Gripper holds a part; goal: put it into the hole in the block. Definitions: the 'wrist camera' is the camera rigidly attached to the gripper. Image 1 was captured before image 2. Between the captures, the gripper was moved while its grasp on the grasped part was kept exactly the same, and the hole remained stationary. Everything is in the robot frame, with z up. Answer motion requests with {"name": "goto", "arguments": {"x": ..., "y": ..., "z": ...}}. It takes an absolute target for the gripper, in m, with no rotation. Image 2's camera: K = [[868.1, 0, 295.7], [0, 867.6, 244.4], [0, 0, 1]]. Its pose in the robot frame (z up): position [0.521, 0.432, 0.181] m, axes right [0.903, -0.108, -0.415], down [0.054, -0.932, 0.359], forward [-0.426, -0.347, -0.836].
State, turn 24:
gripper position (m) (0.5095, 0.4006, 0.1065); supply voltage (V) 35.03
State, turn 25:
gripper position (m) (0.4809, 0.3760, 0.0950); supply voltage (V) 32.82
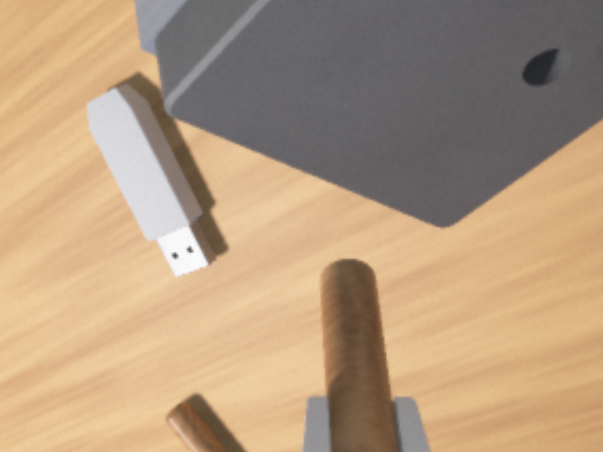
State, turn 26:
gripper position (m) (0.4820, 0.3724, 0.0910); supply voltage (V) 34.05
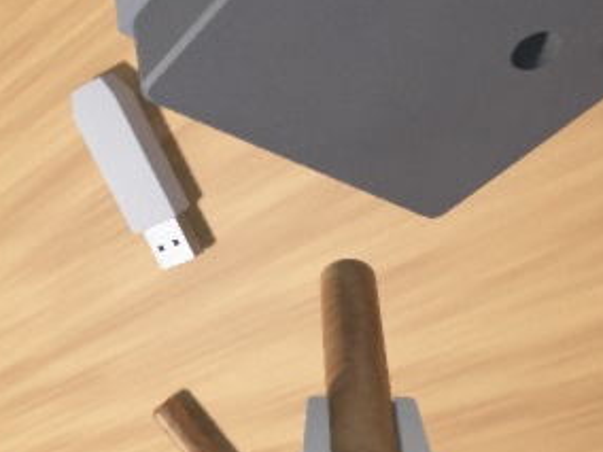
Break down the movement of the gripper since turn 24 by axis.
(-0.0275, -0.0282, -0.0155)
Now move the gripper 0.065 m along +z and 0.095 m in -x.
{"name": "goto", "arguments": {"x": 0.3870, "y": 0.3724, "z": 0.1560}}
